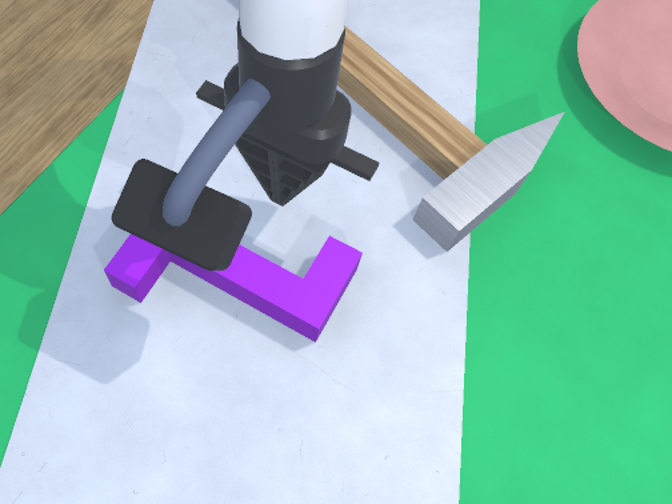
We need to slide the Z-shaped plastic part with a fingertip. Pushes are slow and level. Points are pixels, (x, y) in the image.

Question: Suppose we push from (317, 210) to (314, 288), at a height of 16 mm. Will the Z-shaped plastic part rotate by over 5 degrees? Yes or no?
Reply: Yes
